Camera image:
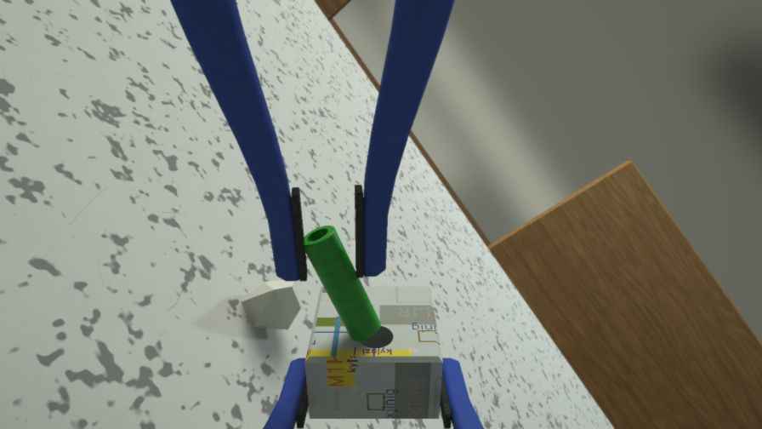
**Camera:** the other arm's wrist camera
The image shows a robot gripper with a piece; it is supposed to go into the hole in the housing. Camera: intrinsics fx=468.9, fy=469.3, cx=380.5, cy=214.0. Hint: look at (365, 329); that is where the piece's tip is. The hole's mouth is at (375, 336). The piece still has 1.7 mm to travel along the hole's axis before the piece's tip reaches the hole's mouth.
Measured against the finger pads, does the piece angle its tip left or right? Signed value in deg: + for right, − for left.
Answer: 21

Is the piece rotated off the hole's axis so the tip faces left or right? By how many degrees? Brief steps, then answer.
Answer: Tip at (365, 329)
20 mm back along its center line: (333, 267)
If it were straight, that would be at (364, 261)
The difference has a component of 30.5 px left
At about 4.16 px/mm, that's 30.5 / 4.16 = 7.3 mm
Its back end leans asin(7.3 / 20) = 21° that way, so its tip points right
=> Right, 21°

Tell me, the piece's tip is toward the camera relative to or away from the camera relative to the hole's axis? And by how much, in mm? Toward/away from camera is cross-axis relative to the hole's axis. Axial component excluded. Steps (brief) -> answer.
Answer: Tip at (365, 329), hole at (375, 336)
Gap along the axis ≈ 1.7 mm
Pushed straight in, it lands at (365, 334)
Its miss has a component of 2.2 px away from the camera
Scale that way ≈ 2.51 px/mm
Offset = 2.2 / 2.51 = 0.9 mm
=> Away, 0.9 mm
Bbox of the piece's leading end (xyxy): [349, 317, 380, 341]
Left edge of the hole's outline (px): (358, 336)
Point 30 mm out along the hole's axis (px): (375, 232)
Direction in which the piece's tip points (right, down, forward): [0.37, 0.84, 0.39]
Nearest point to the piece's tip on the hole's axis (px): (375, 331)
